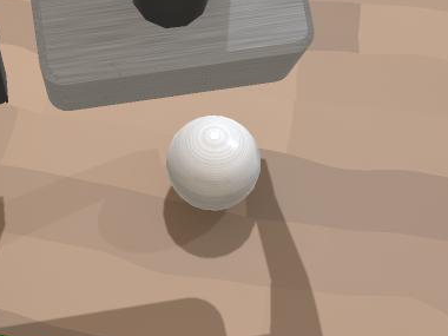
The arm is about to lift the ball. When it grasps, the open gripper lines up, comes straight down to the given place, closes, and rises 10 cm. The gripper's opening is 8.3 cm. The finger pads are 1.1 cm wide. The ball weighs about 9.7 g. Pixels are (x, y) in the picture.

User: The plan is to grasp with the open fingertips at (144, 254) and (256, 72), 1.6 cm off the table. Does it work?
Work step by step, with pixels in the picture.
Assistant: Way in: clear.
The fingers overlap it by 1.5 cm from their tips.
Width at the pads: 3.1 cm
Once gripped, the pads press on it about 5° from head-on.
Weight: about 9.7 g
Center of mass: (213, 162), 0.4 cm horizontally from the middle of where it's gripped
The pads can hold that.
Answer: Yes
